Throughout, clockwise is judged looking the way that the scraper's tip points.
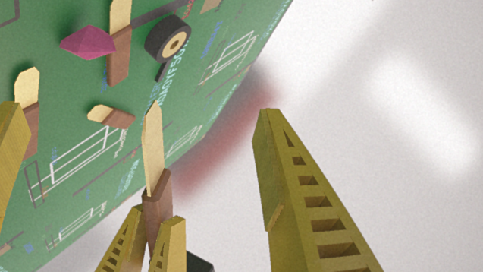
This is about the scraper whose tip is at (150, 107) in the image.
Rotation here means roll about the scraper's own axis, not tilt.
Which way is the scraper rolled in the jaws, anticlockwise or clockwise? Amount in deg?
Clockwise, 18.0 degrees
